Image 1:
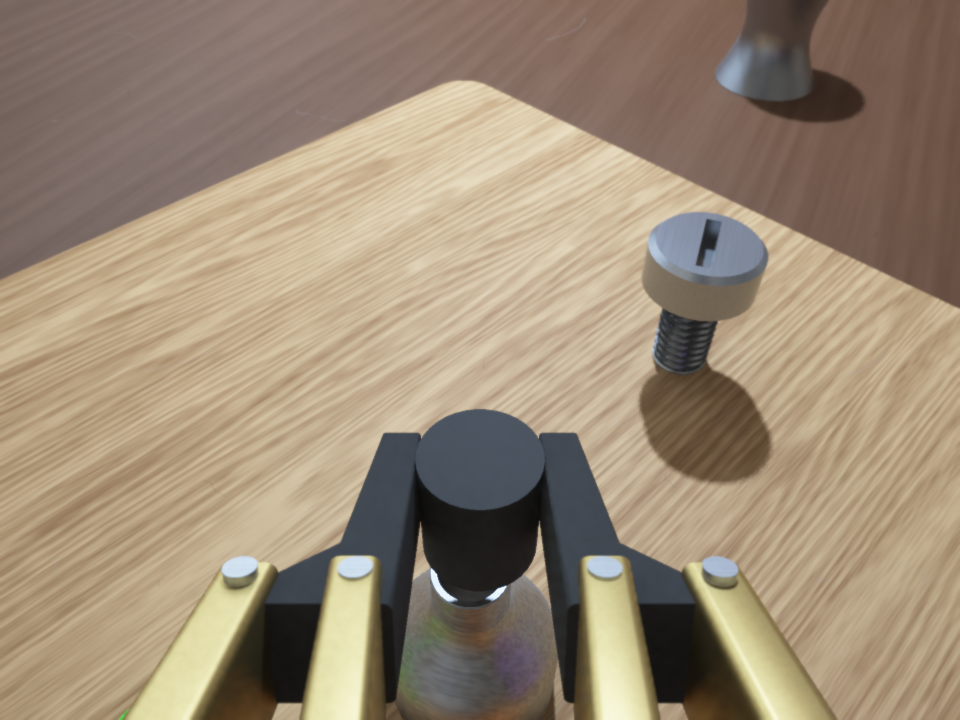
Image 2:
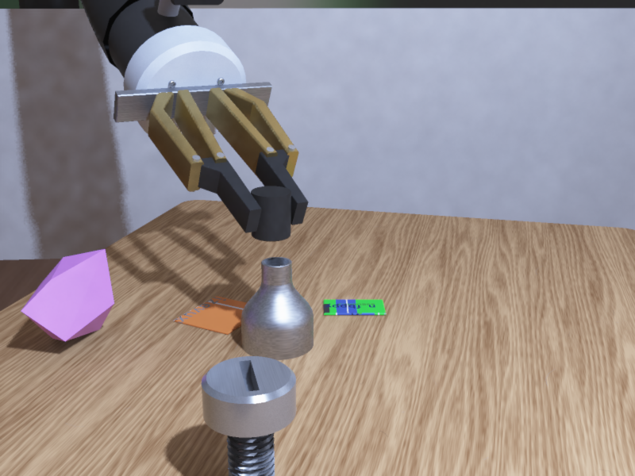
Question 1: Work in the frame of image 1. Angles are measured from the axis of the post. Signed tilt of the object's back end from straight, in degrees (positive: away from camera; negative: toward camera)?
+2°

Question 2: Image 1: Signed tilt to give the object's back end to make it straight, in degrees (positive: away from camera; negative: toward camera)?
-2°

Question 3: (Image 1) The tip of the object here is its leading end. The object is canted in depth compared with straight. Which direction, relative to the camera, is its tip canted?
Toward the camera

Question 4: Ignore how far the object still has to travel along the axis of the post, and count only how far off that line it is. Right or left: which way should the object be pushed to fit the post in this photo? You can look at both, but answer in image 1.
It should be pushed to the left.

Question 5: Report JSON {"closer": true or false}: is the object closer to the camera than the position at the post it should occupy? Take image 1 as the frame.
{"closer": true}
